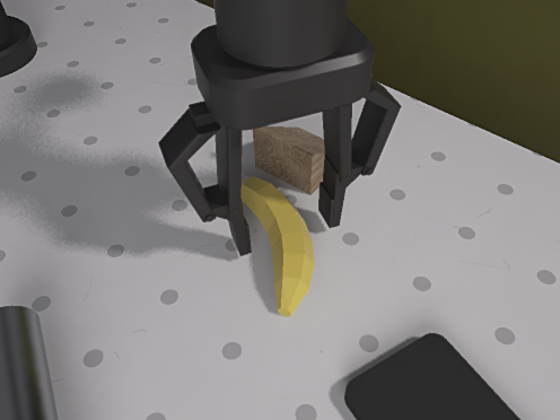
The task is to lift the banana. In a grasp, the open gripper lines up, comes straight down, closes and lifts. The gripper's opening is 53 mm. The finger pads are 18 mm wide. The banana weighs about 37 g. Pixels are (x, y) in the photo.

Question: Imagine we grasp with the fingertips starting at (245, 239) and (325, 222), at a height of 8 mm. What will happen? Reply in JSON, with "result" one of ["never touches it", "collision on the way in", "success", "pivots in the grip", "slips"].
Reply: {"result": "success"}
